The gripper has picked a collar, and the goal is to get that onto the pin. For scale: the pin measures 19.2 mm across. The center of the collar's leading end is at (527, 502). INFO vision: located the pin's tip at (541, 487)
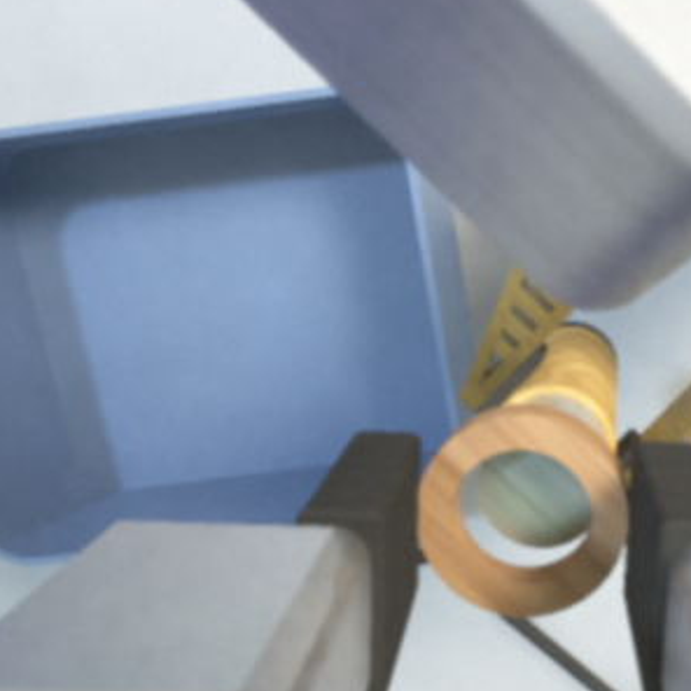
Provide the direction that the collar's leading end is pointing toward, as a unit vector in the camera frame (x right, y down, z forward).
[0.03, -0.20, 0.98]

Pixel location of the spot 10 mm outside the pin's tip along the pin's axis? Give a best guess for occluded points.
(536, 509)

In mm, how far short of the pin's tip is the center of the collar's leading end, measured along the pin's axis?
3.1 mm

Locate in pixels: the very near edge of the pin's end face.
(558, 426)

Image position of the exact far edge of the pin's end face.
(525, 546)

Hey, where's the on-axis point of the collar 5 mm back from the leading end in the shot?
(523, 513)

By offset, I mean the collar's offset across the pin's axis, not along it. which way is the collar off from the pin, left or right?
left

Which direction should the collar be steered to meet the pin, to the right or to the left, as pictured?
It should be steered to the right.

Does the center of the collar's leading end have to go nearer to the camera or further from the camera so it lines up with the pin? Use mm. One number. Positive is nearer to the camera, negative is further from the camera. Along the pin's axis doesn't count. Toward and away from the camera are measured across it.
1.8

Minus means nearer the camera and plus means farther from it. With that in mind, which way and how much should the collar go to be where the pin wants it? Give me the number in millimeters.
-1.8 mm

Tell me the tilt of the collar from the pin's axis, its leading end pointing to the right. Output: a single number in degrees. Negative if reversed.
1

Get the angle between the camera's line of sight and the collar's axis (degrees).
19

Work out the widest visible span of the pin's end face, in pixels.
130

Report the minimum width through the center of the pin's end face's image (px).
124

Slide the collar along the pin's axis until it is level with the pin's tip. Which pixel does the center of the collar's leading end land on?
(529, 495)

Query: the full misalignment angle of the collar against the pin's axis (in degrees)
1
